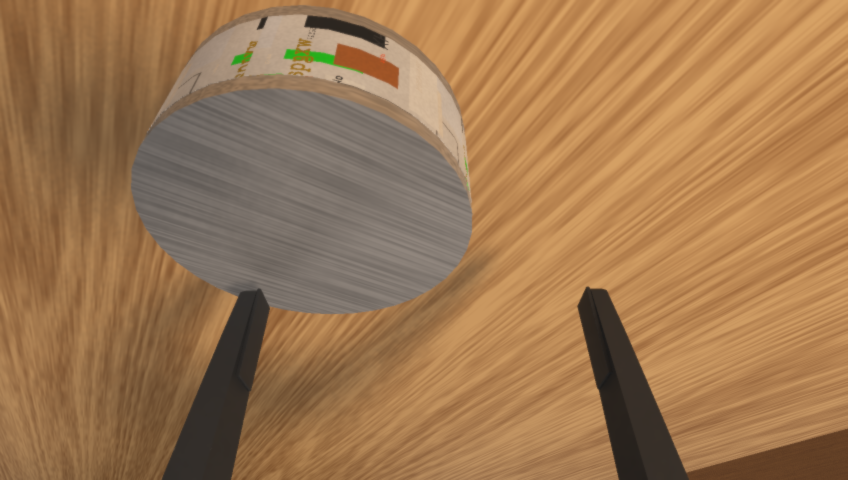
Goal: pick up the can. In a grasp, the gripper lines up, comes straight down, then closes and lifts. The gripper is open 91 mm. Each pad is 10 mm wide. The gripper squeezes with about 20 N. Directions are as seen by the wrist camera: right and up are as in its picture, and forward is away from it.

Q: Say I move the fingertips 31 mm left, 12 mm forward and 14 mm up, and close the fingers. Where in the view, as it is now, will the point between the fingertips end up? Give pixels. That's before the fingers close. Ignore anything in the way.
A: [324, 248]

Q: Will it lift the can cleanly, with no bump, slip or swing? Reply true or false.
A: true

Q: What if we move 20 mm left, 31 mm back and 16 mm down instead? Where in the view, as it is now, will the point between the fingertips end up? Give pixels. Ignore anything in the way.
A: [335, 386]

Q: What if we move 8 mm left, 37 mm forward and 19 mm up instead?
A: [402, 233]
